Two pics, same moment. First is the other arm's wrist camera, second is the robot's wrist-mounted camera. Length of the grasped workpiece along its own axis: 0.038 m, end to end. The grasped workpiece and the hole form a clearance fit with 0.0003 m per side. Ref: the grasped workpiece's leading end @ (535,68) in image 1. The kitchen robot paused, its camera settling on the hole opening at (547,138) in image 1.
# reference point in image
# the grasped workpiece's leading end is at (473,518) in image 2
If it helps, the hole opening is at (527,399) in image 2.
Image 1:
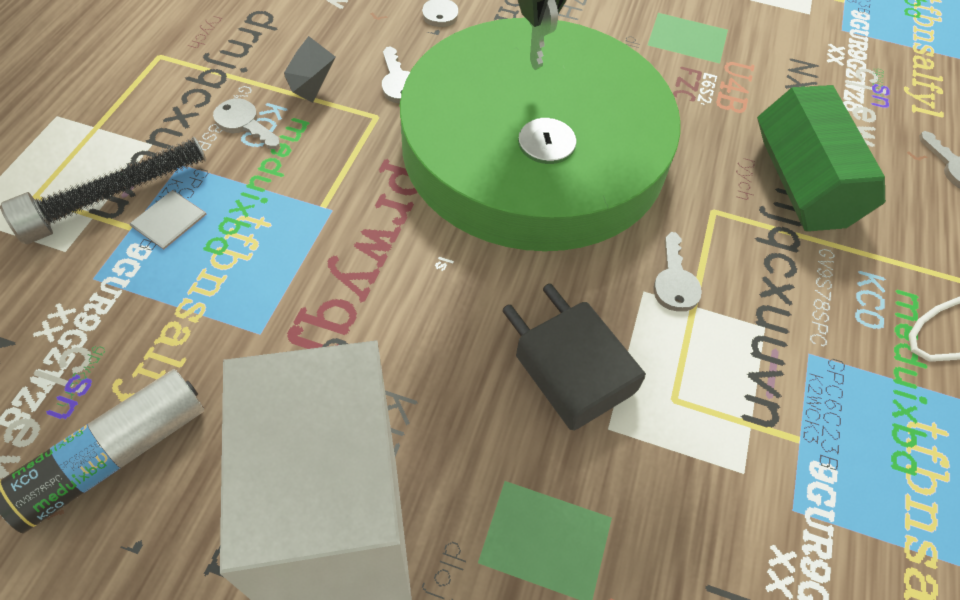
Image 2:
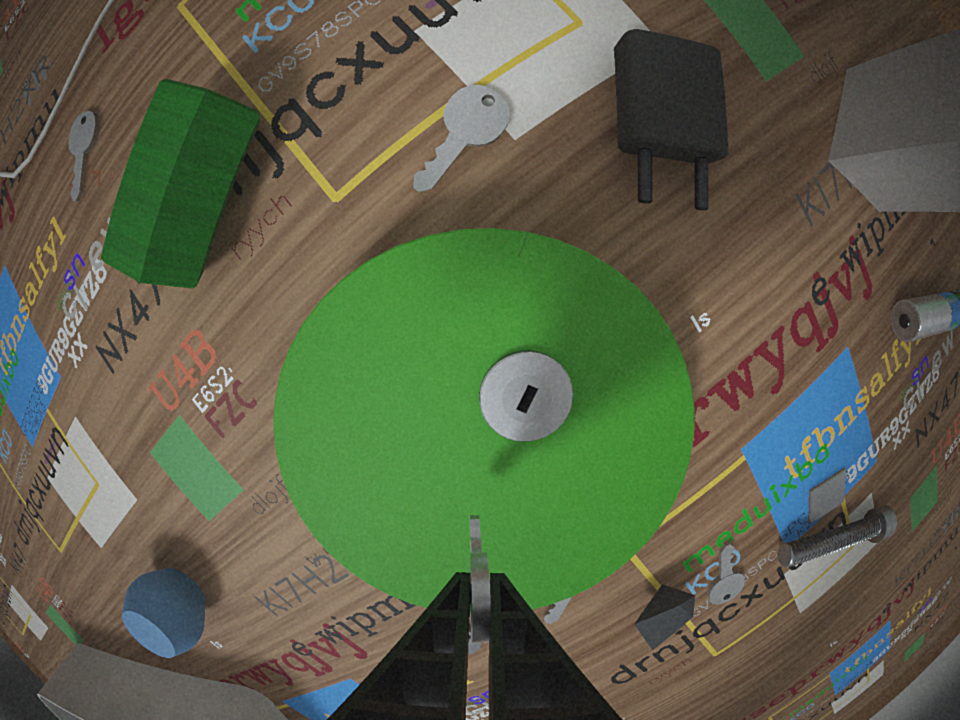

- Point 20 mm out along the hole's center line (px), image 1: (553,101)
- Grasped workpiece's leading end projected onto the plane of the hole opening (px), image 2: (474,499)
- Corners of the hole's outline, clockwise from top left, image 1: (542,132), (549,131), (552,144), (545,144)
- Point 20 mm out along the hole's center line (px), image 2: (537,429)

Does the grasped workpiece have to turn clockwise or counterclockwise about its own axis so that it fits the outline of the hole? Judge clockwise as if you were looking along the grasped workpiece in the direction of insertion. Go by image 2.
Clockwise
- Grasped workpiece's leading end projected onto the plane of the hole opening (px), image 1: (533,85)
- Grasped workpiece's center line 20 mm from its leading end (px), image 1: (539,29)
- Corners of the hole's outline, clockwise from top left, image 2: (528,384), (538,388), (526,413), (515,409)
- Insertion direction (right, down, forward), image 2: [-0.01, -0.24, 0.97]

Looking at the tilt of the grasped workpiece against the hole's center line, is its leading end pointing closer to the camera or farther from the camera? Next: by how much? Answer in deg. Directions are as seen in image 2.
Closer, 1°
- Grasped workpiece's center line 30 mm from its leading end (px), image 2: (479,601)

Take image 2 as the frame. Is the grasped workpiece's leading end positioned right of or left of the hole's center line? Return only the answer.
Left

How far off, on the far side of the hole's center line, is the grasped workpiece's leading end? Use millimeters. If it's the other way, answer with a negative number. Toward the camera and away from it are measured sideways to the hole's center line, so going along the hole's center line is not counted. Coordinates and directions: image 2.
27.8

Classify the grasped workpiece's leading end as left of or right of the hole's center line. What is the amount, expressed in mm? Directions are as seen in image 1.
Left, 9.5 mm

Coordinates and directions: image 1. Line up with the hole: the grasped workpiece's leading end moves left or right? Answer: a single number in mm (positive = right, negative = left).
9.5
